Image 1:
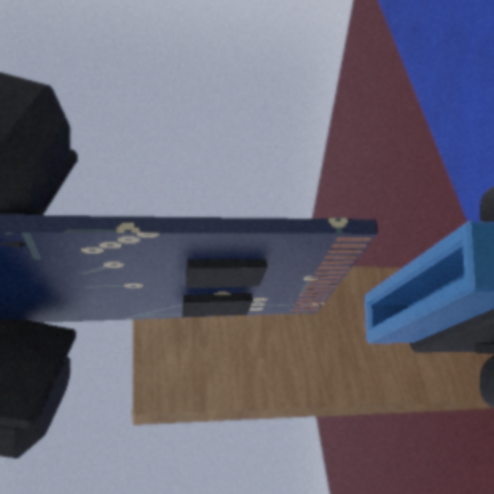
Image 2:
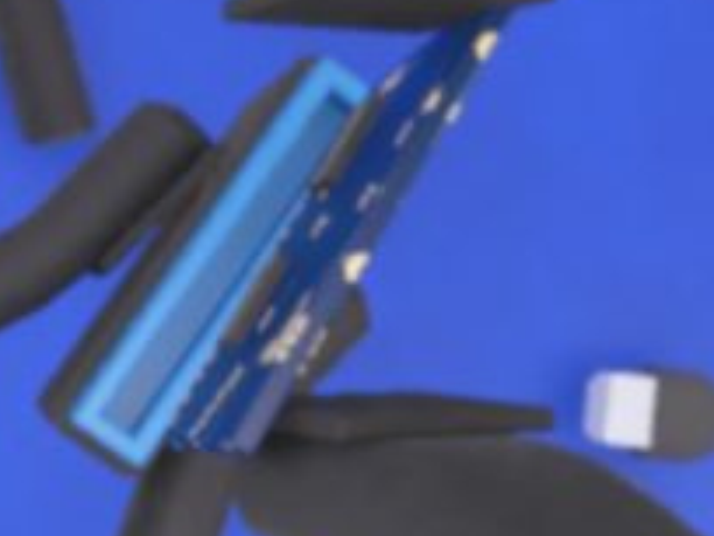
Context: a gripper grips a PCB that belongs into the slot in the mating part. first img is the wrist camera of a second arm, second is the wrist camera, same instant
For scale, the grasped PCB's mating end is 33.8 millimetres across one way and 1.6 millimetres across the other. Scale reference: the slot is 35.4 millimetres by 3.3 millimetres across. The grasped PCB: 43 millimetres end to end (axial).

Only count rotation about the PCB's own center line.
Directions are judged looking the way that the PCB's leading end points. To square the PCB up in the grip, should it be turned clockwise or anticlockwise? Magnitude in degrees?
anticlockwise, 32 deg
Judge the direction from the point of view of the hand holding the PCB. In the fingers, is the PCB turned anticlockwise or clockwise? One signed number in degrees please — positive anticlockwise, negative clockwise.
-32
